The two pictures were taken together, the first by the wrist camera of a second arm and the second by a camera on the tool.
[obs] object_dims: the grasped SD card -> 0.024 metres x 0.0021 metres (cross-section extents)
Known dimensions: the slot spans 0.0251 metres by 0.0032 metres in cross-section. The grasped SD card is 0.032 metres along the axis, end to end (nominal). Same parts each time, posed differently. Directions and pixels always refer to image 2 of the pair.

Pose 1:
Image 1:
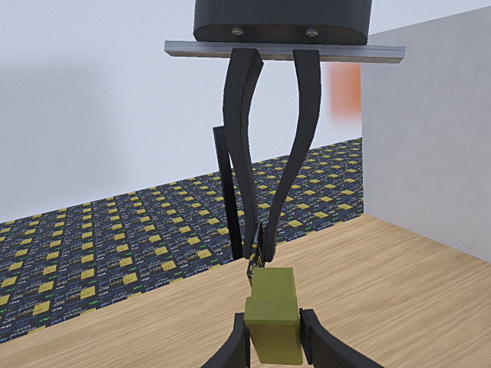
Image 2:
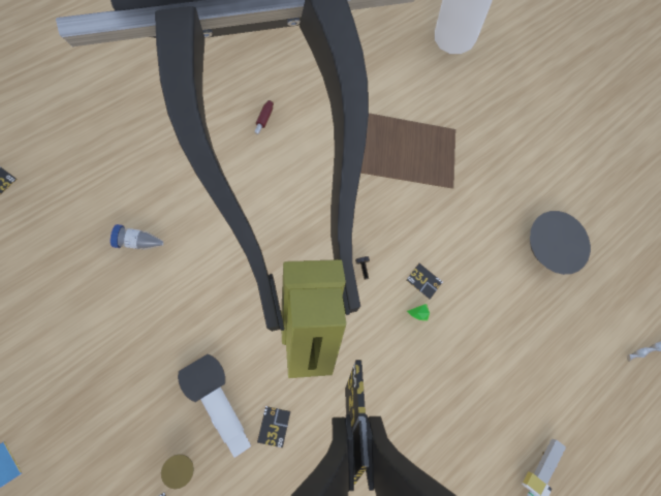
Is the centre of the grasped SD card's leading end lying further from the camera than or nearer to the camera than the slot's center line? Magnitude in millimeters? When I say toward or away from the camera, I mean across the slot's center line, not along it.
8.4 mm further
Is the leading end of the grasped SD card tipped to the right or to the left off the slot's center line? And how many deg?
6° right
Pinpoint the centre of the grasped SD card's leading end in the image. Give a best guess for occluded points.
(352, 374)
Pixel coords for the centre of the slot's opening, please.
(314, 354)

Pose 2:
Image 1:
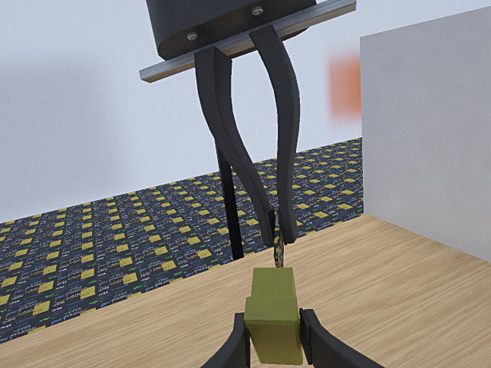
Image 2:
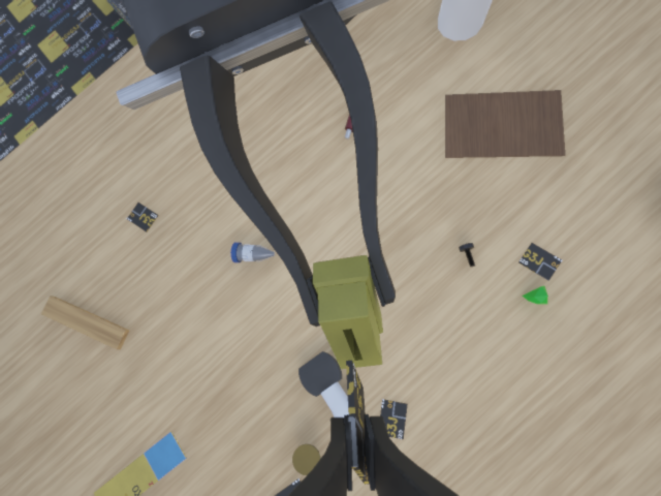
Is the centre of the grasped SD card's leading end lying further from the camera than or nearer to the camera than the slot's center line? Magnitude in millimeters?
0.2 mm further
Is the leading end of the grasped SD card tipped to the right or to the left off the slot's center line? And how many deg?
0°
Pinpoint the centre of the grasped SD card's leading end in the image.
(355, 374)
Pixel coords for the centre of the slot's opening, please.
(353, 345)

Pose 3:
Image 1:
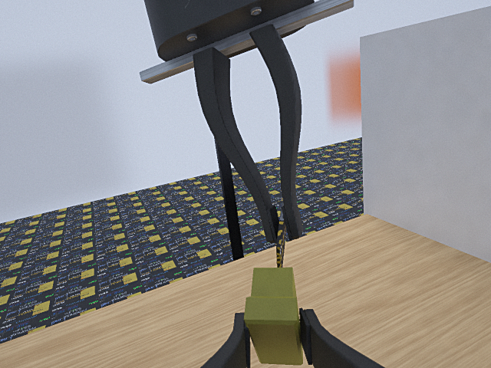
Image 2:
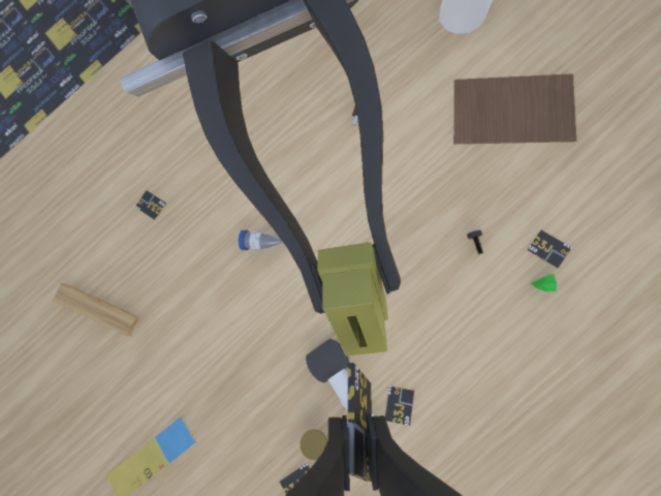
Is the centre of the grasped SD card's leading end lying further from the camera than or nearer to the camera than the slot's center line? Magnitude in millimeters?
0.3 mm further
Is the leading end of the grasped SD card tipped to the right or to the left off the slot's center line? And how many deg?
3° right
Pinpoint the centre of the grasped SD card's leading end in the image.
(360, 373)
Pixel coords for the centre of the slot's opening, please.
(357, 332)

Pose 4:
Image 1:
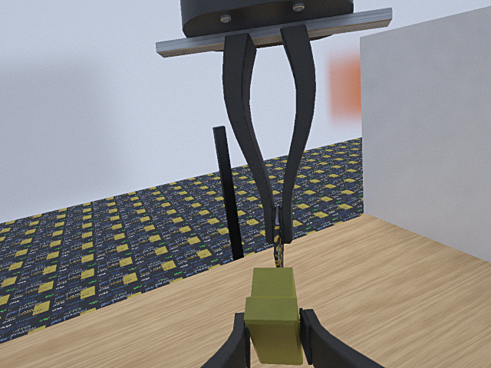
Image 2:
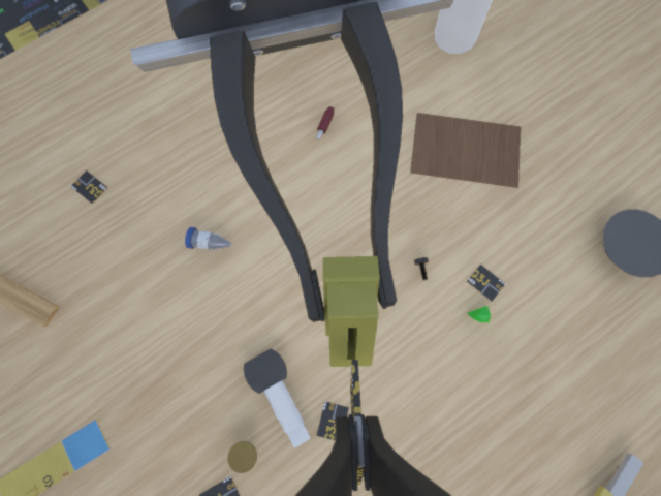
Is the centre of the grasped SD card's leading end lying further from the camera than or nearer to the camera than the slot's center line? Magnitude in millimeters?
0.0 mm
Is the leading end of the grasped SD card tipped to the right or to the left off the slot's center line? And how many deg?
0°
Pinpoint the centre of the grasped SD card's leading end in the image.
(353, 374)
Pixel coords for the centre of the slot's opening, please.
(352, 344)
